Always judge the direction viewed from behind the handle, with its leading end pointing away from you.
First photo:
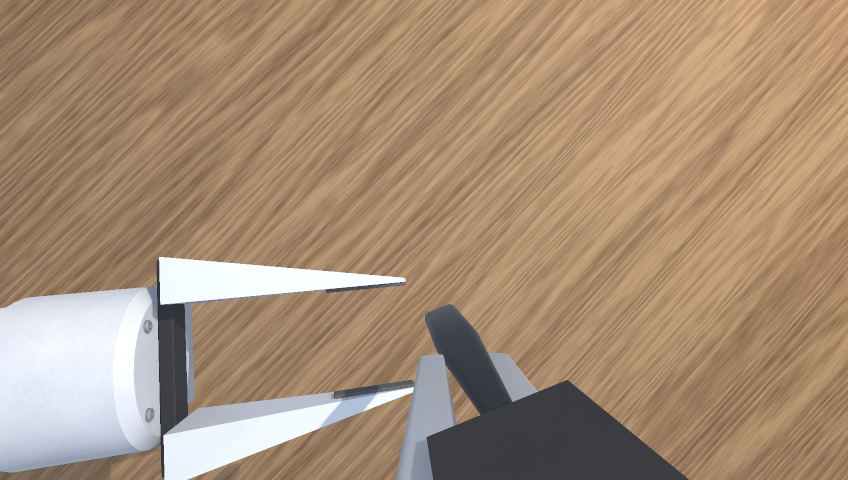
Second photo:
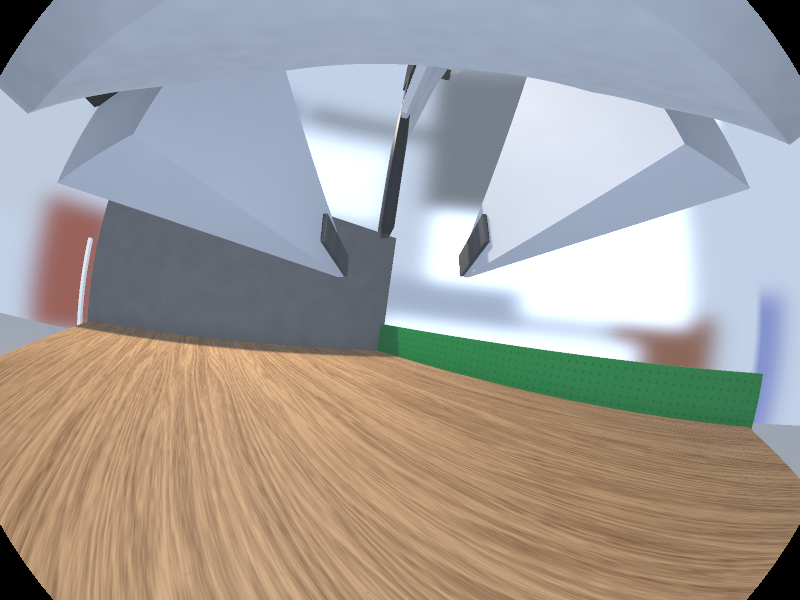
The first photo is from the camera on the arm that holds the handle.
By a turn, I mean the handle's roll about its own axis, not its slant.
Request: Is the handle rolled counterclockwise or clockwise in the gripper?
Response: Counterclockwise
